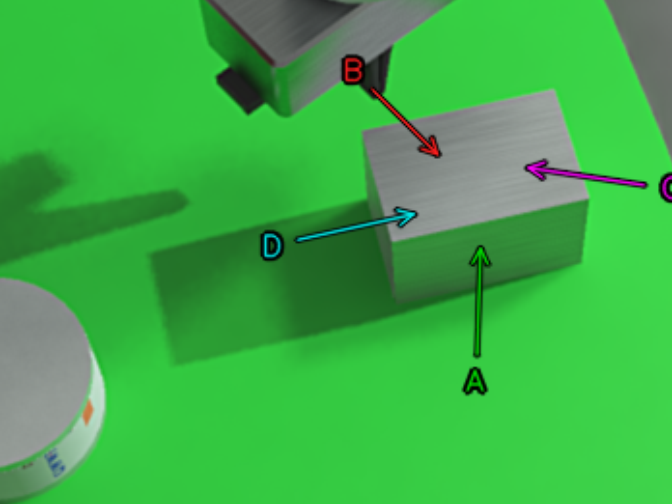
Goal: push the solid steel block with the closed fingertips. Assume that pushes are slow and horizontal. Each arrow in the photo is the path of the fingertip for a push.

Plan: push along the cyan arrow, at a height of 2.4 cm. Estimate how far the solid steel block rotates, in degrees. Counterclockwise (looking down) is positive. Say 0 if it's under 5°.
0
